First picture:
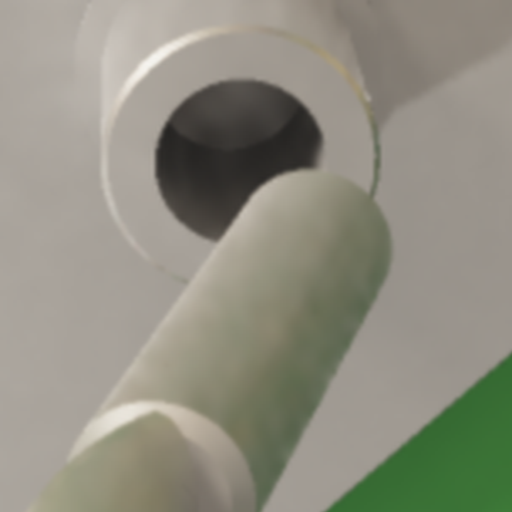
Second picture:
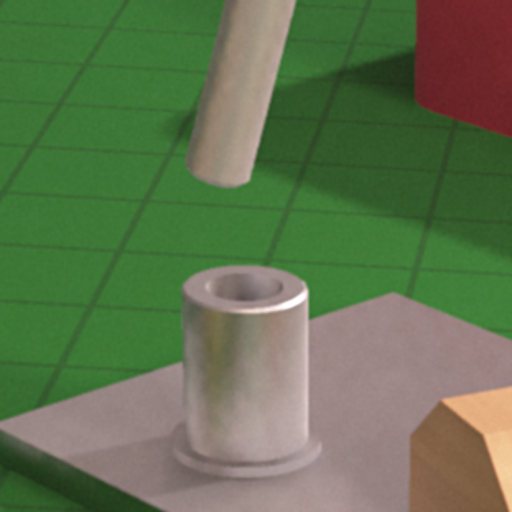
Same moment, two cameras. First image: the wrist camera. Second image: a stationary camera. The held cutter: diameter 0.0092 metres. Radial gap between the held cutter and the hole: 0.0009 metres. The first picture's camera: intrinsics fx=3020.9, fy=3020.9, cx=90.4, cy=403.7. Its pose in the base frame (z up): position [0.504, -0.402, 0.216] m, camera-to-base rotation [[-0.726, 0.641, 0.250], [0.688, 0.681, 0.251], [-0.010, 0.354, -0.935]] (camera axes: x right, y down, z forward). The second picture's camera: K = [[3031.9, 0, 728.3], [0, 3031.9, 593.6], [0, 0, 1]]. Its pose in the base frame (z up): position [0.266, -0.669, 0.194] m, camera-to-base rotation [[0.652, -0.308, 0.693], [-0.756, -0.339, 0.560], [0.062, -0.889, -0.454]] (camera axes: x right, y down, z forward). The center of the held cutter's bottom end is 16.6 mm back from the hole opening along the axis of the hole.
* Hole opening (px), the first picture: [240, 163]
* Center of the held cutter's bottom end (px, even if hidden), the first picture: [317, 241]
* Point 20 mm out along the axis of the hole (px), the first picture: [253, 260]
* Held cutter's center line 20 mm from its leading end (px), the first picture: [246, 355]
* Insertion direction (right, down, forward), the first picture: [0.01, -0.35, 0.94]
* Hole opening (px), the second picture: [244, 287]
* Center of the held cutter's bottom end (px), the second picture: [215, 176]
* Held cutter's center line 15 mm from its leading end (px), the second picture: [240, 77]
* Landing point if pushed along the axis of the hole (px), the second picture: [217, 286]
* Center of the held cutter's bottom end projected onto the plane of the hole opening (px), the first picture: [301, 162]
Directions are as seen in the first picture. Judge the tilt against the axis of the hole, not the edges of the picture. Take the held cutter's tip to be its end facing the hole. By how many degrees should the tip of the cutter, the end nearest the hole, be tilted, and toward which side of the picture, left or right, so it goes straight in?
14° to the left
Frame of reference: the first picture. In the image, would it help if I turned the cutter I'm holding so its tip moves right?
No
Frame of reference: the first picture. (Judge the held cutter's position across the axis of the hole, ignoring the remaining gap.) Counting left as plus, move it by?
3.8 mm
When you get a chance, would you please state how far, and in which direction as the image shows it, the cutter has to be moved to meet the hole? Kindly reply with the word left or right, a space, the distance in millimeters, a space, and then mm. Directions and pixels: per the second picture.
right 3.9 mm
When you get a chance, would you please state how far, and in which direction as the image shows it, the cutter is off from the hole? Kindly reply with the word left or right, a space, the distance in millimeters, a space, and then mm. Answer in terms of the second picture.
left 3.9 mm
